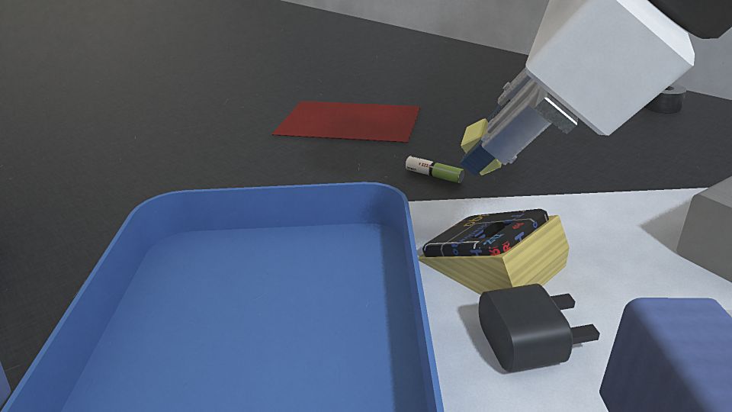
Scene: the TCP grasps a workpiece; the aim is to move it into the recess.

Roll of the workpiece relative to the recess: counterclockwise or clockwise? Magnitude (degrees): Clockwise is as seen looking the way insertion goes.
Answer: Counterclockwise, 21°
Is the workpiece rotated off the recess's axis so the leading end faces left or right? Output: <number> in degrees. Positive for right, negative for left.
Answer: 14
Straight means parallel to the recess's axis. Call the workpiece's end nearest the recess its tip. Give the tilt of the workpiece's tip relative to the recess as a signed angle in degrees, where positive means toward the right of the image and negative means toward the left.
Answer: +14°
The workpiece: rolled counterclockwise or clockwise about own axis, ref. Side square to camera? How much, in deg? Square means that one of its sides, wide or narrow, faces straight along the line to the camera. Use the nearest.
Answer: Clockwise, 23°
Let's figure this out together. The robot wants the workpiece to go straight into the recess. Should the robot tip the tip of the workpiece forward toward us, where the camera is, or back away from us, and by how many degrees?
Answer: Forward toward us, 15 degrees.
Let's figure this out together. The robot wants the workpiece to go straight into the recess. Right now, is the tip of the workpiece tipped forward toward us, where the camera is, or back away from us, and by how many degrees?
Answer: Back away from us, 15 degrees.
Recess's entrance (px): (492, 229)
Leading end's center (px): (493, 162)
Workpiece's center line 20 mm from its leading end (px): (473, 132)
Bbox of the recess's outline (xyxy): [470, 220, 514, 238]
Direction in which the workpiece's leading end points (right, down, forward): [0.59, 0.73, 0.35]
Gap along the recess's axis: 35.2 mm
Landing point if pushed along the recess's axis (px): (514, 223)
